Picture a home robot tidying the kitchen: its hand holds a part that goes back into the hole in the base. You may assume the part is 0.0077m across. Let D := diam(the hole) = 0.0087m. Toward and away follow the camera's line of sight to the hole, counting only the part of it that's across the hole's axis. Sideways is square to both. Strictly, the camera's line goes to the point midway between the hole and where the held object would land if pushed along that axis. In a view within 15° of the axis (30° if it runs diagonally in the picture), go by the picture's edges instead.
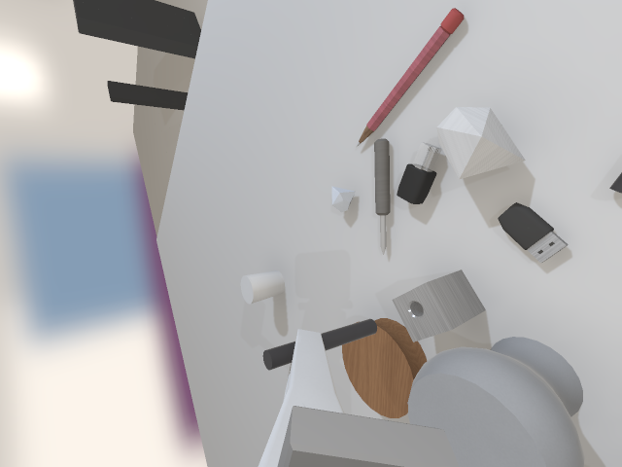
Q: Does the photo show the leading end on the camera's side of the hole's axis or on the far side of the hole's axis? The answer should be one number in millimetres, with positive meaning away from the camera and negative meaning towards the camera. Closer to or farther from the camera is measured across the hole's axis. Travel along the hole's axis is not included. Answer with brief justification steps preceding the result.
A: Leading end at (371, 326), hole at (415, 309)
Gap along the axis ≈ 36.1 mm
Pushed straight in, it lands at (413, 308)
Its miss has a component of 1.0 px away from the camera
Scale that way ≈ 1.35 px/mm
Offset = 1.0 / 1.35 = 0.7 mm
=> 0.7

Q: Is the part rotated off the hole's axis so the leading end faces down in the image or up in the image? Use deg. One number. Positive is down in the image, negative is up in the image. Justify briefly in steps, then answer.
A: Leading end at (371, 326)
50 mm back along its center line: (288, 353)
If it were straight, that would be at (289, 361)
The difference has a component of 8.3 px up in the image
At about 2.55 px/mm, that's 8.3 / 2.55 = 3.3 mm
Its rear end leans asin(3.3 / 50) = 4° that way, so its leading end points down in the image
=> 4
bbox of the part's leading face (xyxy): [366, 318, 377, 334]
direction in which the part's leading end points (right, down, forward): [0.81, -0.05, 0.58]
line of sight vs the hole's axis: 40 degrees
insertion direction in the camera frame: [0.80, -0.11, 0.59]
